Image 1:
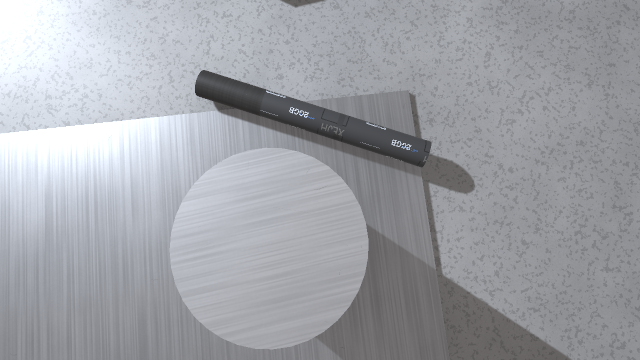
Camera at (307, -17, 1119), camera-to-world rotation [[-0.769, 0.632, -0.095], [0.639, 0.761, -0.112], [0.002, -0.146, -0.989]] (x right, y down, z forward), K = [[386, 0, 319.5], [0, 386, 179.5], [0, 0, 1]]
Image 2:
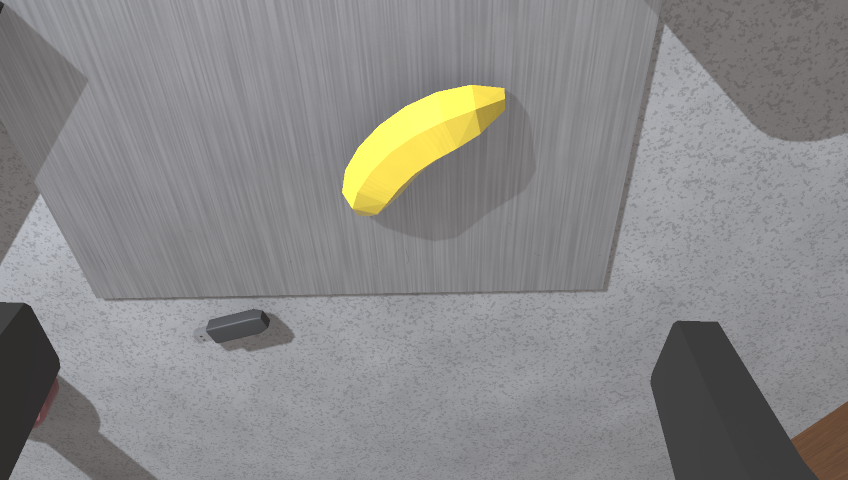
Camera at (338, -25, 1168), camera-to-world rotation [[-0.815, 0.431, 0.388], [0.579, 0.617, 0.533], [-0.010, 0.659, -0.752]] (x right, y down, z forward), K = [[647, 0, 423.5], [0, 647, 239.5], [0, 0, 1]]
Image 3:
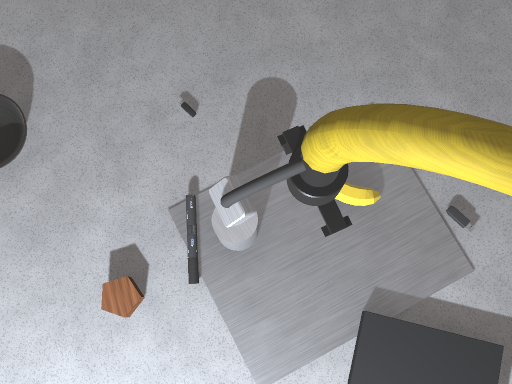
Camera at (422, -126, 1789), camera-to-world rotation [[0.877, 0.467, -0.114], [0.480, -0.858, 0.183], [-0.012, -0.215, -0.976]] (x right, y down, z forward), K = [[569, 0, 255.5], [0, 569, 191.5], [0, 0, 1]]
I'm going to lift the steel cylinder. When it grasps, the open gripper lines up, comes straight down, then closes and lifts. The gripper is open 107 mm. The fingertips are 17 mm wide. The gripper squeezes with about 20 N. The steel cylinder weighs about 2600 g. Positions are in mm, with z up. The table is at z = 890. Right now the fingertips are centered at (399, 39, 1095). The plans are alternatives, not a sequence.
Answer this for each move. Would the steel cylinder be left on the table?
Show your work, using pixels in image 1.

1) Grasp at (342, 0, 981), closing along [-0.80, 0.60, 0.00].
Open fingertips: (114, 350) and (430, 335)
Their height above the table: 91 mm
Way in: clear.
The fingers overlap it by 7 mm from their tips.
They meet a corner or a slope.
That's too steep for friction to hold.
Answer: Yes

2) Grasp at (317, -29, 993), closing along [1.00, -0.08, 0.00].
Open fingertips: (128, 330) and (402, 136)
Their height above the table: 103 mm
Way in: clear.
Between the pads: nothing. They close 5 mm short of it.
Answer: Yes
